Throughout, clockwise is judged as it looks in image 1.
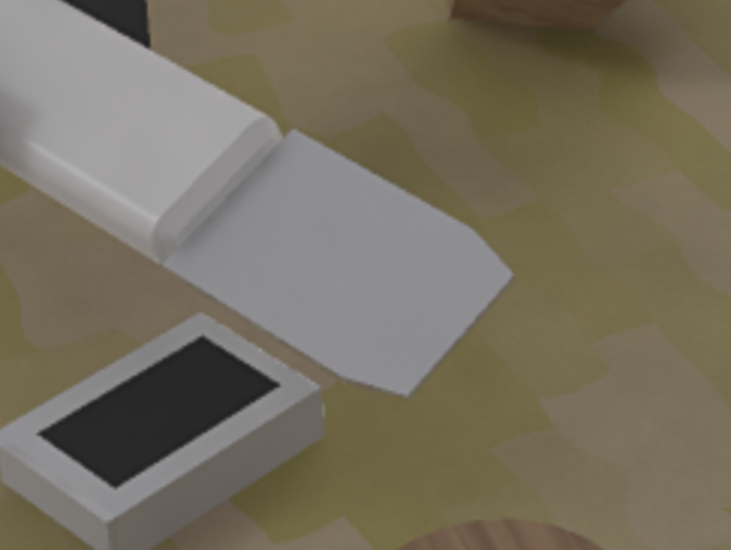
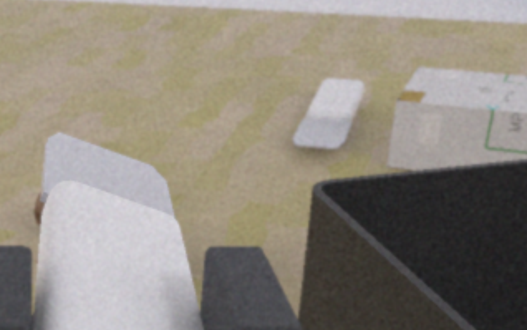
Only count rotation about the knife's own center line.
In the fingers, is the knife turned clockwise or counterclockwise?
counterclockwise
